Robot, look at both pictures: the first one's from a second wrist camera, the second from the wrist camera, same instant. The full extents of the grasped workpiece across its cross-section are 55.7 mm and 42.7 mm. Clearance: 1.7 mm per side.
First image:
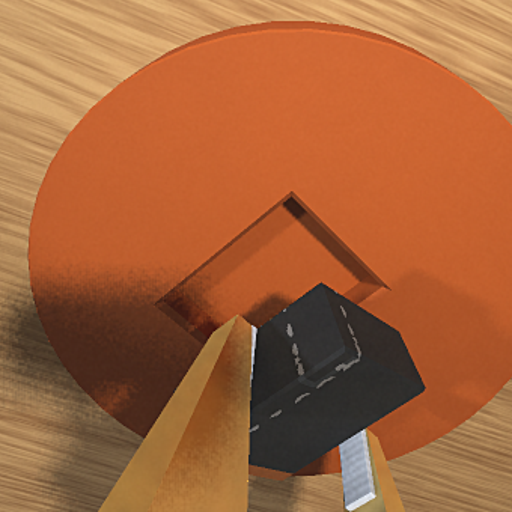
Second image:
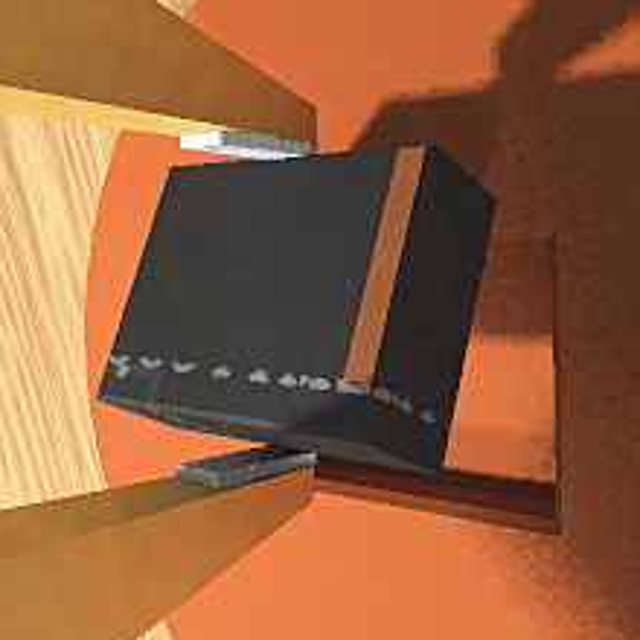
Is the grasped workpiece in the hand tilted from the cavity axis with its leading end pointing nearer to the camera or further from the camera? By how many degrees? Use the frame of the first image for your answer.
16° nearer

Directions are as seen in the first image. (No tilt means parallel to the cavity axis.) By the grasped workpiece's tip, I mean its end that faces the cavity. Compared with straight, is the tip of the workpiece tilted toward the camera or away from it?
The tip is tilted 16° toward the camera.

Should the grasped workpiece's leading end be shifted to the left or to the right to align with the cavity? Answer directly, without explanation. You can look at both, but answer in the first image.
left

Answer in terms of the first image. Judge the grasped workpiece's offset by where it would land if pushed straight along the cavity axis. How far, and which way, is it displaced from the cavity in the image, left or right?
6.5 mm right

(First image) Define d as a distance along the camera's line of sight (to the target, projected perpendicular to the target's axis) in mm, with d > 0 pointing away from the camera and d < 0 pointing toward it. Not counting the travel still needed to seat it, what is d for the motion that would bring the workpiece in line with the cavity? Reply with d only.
-6.3

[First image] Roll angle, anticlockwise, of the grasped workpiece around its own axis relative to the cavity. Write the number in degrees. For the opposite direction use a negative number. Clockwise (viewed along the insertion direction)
-1

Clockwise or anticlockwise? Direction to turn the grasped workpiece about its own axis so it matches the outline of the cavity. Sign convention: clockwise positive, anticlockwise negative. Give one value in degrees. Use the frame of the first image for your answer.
-1
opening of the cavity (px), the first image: [272, 297]
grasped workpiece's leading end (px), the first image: [290, 356]
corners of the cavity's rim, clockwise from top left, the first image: [161, 304], [291, 199], [383, 290], [256, 381]
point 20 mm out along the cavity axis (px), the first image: [269, 340]
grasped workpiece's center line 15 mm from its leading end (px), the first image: [303, 405]
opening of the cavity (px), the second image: [398, 368]
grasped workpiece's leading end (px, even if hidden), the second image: [328, 323]
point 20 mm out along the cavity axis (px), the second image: [329, 378]
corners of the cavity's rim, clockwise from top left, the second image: [277, 245], [545, 237], [550, 522], [278, 474]
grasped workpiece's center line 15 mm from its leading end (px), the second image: [271, 292]
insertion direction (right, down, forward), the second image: [0.64, 0.03, 0.77]
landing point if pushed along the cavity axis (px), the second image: [396, 318]
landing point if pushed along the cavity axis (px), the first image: [291, 313]

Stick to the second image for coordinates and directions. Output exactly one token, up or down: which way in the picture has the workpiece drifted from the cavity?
up

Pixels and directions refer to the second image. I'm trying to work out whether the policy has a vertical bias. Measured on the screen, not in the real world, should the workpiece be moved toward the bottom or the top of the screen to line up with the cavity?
Bottom
